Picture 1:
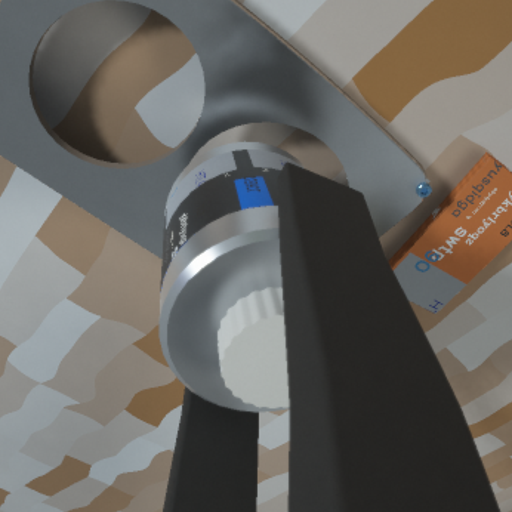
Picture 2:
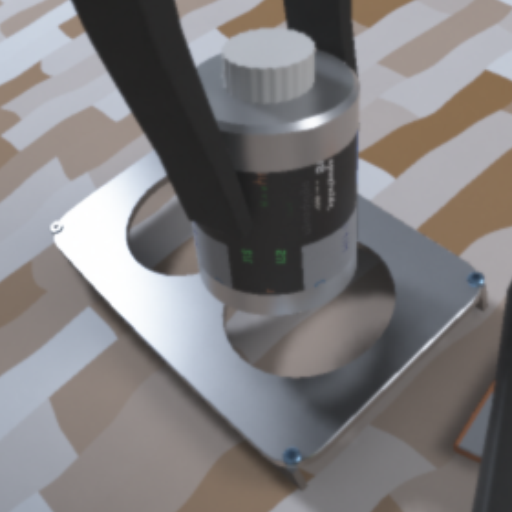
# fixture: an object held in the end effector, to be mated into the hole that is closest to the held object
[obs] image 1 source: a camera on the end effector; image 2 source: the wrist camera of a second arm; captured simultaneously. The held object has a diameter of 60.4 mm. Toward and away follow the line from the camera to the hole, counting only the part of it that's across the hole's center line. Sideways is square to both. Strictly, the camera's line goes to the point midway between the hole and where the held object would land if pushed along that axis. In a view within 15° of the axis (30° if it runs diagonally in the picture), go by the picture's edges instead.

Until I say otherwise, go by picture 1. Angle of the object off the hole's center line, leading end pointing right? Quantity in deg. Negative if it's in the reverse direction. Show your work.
Leading end at (244, 215)
50 mm back along its center line: (261, 283)
If it were straight, that would be at (238, 306)
The difference has a component of 22.4 px right
At about 3.26 px/mm, that's 22.4 / 3.26 = 6.9 mm
Its back end leans asin(6.9 / 50) = 8° that way, so its leading end points left
So: -8

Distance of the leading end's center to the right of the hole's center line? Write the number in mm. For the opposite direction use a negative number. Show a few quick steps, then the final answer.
Leading end at (244, 215), hole at (265, 199)
Gap along the axis ≈ 18.2 mm
Pushed straight in, it lands at (245, 191)
Its miss has a component of 20.2 px left
Scale that way ≈ 2.43 px/mm
Offset = 20.2 / 2.43 = 8.3 mm
So: -8.3

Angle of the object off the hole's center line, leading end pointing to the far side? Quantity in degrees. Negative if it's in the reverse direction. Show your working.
If it were straight, the object would be seen about 34° from end-on
It's seen about 25° from end-on
Its back end leans 34 - 25 = 9° to the near side, so its leading end points to the far side
So: 9

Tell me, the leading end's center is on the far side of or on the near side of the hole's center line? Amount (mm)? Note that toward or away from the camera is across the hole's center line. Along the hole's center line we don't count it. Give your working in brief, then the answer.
Picture 1: leading end at (244, 215), hole at (265, 199)
Picture 2: leading end at (278, 263), hole at (307, 301)
Let g be the gap along the axis, d the offset away from picture 1's camera, and s the offset to the right in picture 1
s ≈ -8.3 mm
In picture 1 it looks 6.5 mm out along the axis: 0.53 g + 0.85 d + 0.03 s = 6.5
In picture 2 it looks 16.7 mm out along the axis: 0.65 g - 0.7 d - 0.3 s = 16.7
Solving: g = 18.2 mm, d = -3.4 mm
So: Near side, 3.4 mm

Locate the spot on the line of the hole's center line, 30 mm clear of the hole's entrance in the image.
(265, 242)

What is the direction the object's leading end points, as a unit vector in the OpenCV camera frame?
[-0.14, -0.52, 0.84]

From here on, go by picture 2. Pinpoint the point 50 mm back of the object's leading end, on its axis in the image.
(271, 150)

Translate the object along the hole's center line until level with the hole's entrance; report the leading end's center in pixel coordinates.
(288, 294)
